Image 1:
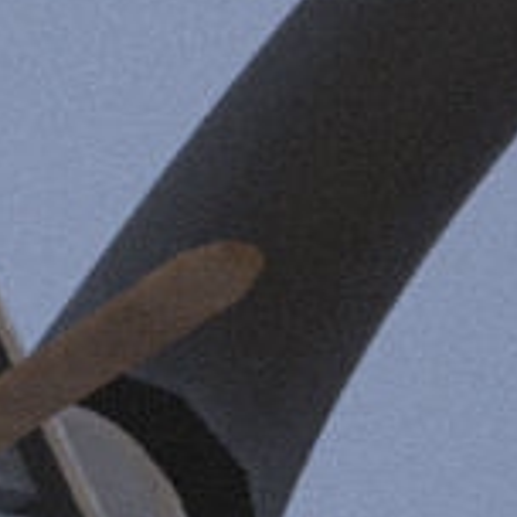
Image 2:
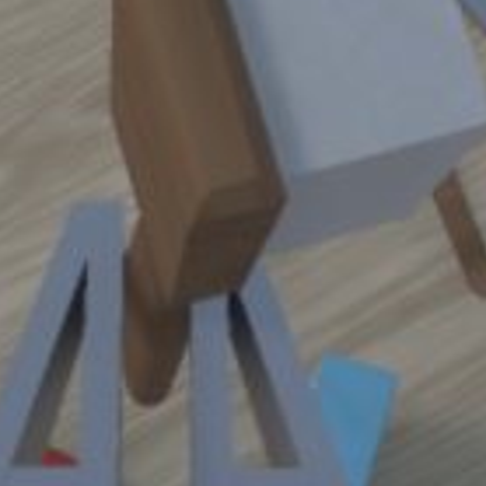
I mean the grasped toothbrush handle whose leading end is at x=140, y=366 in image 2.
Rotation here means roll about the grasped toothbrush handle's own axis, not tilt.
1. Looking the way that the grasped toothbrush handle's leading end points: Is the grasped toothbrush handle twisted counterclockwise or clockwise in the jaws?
counterclockwise

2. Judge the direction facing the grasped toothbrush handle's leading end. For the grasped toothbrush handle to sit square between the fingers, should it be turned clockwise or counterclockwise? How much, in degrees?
counterclockwise, 16°

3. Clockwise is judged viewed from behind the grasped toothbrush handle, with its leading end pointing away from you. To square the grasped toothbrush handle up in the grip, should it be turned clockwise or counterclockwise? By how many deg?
clockwise, 16°

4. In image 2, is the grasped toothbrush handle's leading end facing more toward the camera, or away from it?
away

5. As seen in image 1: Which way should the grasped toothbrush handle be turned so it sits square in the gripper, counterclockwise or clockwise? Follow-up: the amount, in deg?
counterclockwise, 16°
